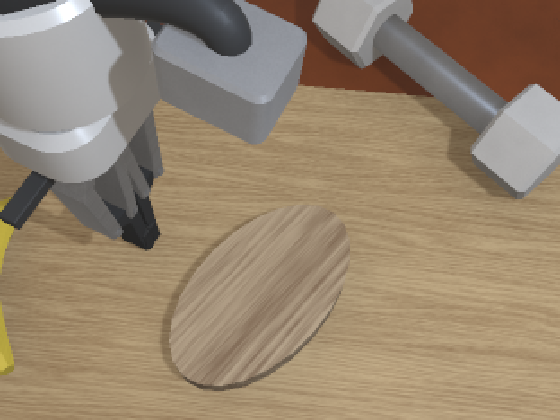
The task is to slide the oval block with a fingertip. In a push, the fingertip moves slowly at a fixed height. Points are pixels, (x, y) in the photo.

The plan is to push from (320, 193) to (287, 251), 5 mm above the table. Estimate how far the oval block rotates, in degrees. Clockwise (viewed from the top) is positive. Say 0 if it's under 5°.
0
